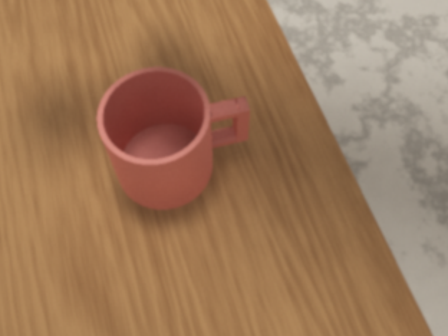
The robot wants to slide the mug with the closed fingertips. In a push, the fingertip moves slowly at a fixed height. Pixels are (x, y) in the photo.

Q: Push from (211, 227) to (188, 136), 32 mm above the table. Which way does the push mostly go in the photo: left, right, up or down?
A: up

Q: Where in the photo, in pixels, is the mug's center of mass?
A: (169, 142)

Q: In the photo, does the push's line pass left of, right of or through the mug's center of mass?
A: Right of it

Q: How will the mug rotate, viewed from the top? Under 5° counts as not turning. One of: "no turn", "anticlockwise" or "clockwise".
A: anticlockwise
